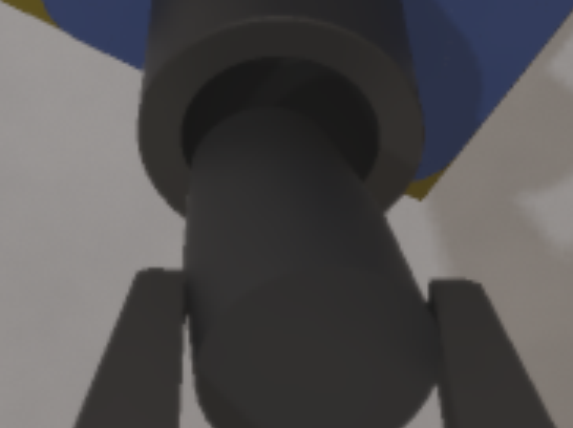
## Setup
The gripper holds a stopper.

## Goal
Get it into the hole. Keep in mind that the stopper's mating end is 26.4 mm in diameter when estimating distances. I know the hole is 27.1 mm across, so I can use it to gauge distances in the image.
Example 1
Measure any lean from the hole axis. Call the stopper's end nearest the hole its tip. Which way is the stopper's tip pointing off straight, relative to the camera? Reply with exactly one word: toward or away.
away
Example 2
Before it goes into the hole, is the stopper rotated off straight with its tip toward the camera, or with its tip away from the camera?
It's rotated with its tip away from the camera.
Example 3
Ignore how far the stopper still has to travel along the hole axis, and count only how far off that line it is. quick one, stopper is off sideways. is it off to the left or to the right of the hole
to the left
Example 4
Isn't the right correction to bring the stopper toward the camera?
Yes
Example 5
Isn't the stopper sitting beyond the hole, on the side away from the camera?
Yes
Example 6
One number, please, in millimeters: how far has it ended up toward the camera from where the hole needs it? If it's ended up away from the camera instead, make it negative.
-4 mm
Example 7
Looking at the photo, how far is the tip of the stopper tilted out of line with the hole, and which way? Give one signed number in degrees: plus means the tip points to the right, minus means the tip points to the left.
-9°
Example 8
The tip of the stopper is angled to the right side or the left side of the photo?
It is angled to the left side.
